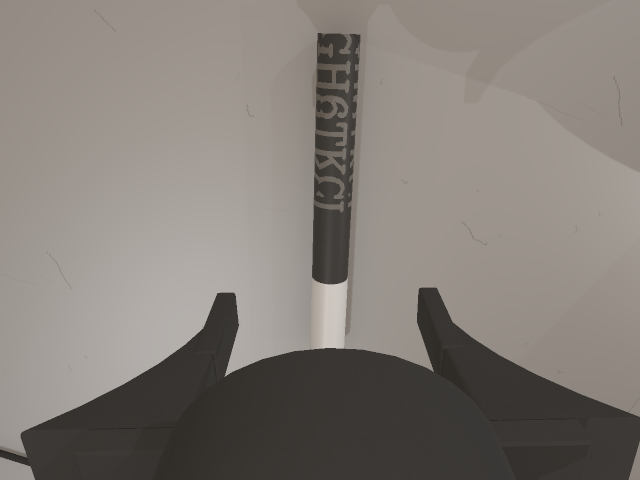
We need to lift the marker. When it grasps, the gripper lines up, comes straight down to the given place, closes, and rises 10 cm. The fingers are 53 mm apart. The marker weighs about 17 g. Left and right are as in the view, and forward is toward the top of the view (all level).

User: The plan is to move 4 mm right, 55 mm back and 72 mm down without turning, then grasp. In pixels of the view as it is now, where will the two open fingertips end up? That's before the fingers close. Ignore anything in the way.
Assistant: [276, 332] and [388, 329]

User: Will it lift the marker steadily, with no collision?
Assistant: Yes.
